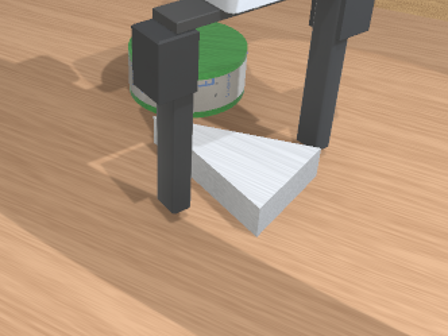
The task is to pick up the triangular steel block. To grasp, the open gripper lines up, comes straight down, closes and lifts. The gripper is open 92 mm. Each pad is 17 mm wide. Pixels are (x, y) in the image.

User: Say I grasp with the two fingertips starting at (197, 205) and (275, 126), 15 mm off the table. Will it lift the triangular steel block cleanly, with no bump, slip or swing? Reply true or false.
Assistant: true
